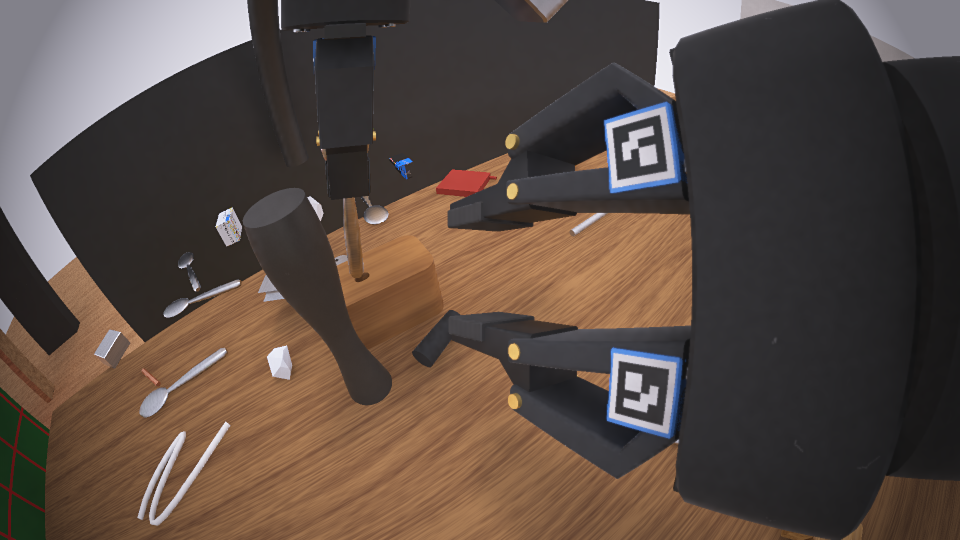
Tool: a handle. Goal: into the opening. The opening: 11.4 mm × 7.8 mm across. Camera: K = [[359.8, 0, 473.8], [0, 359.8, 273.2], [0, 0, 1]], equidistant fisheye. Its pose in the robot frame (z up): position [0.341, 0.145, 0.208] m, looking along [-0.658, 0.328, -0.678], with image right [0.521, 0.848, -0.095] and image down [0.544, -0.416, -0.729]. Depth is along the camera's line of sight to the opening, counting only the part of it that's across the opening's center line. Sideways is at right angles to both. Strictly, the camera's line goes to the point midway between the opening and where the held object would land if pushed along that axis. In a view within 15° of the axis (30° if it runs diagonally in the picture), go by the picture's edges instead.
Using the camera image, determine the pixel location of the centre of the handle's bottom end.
(357, 276)

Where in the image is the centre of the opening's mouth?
(362, 277)

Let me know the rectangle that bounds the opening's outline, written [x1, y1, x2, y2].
[354, 272, 369, 282]

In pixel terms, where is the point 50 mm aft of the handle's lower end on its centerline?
(350, 211)

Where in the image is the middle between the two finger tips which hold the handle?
(349, 189)

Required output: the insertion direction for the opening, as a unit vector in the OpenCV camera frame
[0.10, 0.73, 0.68]

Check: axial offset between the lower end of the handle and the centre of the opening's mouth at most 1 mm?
No

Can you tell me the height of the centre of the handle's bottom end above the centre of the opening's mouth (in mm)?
5.7 mm

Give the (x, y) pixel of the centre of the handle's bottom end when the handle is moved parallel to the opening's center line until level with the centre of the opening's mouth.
(359, 282)

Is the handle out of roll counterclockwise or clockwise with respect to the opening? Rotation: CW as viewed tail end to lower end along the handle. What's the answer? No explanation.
Clockwise

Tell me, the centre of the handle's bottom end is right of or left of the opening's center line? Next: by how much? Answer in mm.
Left, 2.8 mm

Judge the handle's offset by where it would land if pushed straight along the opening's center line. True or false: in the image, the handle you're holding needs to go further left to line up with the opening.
False

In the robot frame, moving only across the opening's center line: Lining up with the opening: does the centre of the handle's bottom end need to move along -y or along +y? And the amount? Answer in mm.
+y, 3.0 mm

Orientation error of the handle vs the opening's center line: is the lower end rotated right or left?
Left

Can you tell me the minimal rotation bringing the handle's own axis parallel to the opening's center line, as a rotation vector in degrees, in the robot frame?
[12, -2, 0]

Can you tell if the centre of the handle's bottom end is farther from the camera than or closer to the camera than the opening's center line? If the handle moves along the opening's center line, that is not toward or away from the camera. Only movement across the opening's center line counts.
Closer

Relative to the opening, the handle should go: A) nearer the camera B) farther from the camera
B

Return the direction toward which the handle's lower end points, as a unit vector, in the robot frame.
[-0.03, -0.21, -0.98]
